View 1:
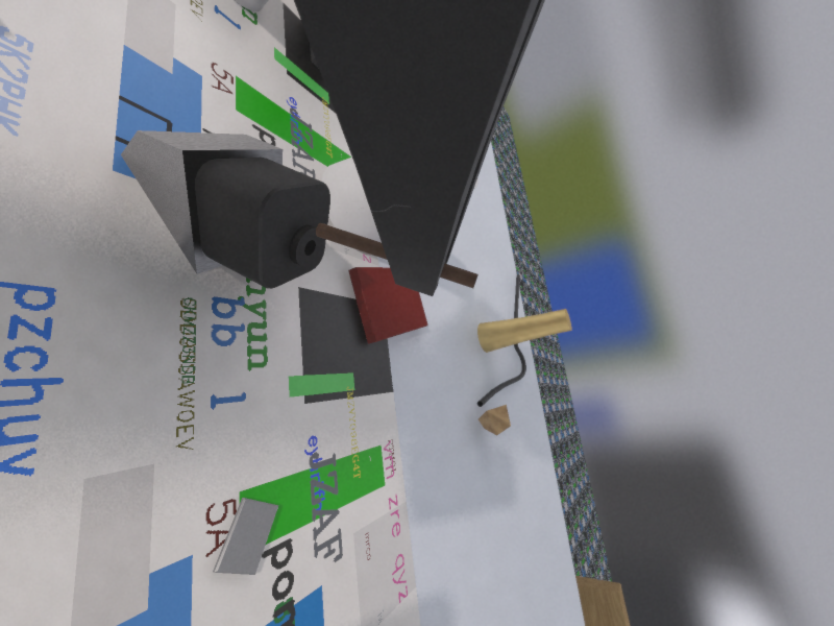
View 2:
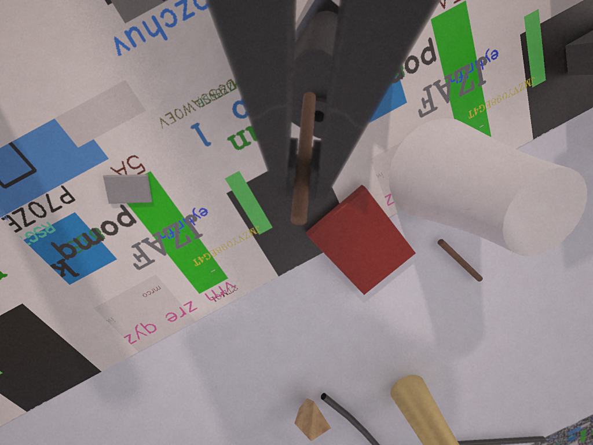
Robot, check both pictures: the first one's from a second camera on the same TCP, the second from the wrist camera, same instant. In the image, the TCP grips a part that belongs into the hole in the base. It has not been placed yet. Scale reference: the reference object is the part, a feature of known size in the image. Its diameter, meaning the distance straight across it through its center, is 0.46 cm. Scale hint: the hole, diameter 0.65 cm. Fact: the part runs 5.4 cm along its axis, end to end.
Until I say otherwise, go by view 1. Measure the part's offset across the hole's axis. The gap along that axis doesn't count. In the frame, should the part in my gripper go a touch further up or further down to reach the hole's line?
down
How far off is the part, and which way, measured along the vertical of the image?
7 mm toward the top
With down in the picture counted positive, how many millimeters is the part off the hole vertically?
-7 mm
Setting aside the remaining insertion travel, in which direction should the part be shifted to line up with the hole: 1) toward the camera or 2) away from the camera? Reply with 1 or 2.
2
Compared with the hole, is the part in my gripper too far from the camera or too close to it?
It's too close to the camera.
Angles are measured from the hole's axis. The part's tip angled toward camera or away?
toward
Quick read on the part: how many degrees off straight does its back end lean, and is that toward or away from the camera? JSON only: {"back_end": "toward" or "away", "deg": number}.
{"back_end": "away", "deg": 4}
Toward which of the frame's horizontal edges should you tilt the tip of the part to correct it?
Toward the top edge
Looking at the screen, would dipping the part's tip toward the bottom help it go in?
No
